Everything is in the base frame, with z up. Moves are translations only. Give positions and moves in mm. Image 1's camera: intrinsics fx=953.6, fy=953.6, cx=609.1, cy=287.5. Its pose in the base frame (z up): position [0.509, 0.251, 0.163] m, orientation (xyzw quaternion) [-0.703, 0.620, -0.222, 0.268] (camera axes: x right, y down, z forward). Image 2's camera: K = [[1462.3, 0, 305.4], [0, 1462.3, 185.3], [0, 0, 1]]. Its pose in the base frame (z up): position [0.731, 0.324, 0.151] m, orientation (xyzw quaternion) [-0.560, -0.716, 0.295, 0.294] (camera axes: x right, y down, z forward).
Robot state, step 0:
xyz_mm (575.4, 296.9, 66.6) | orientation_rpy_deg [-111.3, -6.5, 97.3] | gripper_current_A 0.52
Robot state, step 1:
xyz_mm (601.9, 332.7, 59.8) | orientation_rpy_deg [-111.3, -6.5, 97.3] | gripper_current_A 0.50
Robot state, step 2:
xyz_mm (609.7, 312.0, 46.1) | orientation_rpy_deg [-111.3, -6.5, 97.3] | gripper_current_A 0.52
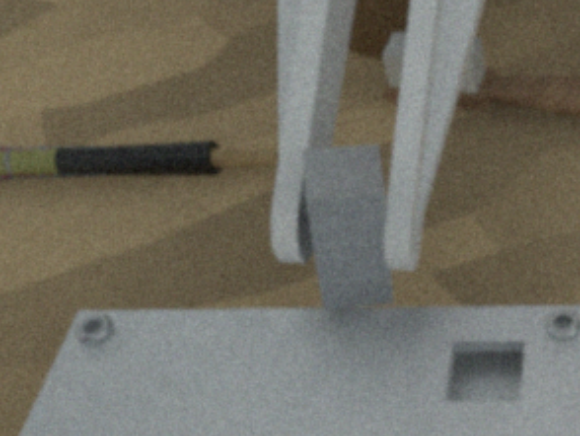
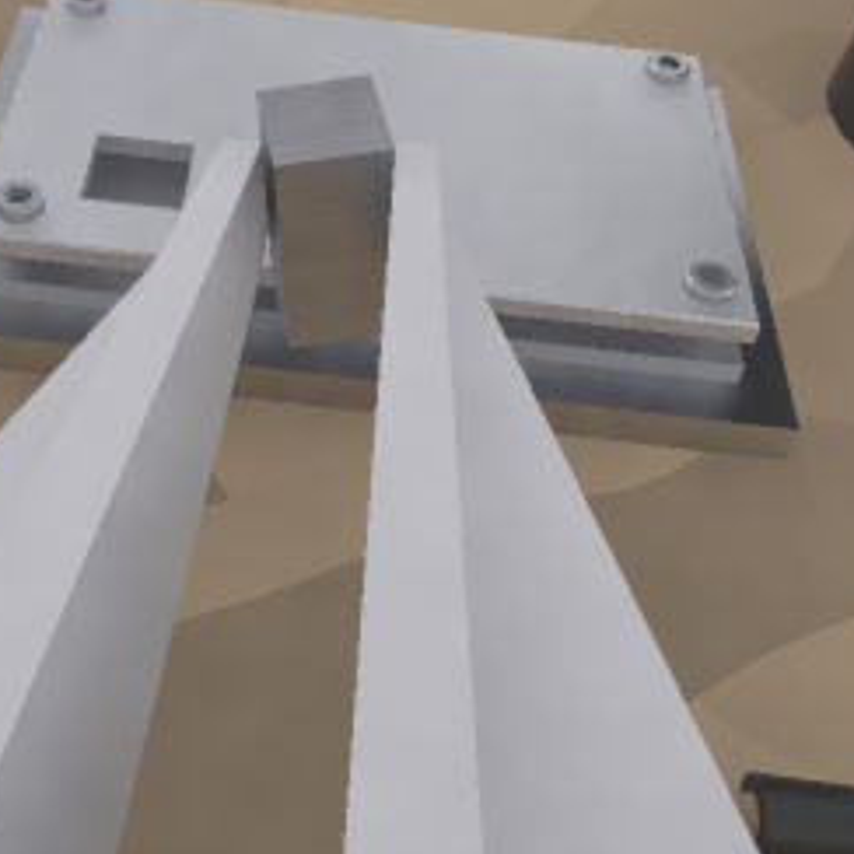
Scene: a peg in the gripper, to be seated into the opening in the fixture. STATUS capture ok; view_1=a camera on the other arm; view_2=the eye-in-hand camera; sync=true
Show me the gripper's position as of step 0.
(575.4, 296.9, 66.6)
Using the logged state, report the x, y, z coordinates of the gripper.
(609.7, 312.0, 46.1)
